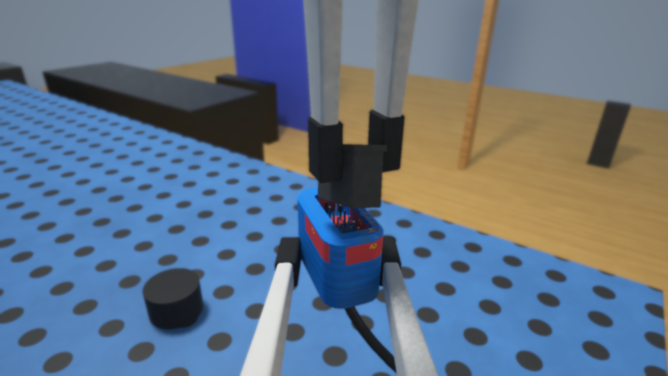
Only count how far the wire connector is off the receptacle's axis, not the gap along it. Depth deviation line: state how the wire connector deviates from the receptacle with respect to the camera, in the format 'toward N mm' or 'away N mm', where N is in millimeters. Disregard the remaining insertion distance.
toward 5.0 mm
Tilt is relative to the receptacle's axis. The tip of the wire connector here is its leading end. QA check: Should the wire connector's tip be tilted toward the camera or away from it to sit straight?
The tip should be tilted 20.6° away from the camera.
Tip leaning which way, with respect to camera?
Toward the camera.
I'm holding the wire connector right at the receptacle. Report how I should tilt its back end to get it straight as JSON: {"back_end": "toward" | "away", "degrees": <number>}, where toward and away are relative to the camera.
{"back_end": "toward", "degrees": 20.6}
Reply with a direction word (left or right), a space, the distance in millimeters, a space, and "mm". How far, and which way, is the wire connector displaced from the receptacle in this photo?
right 1.8 mm
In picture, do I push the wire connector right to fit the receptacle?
No
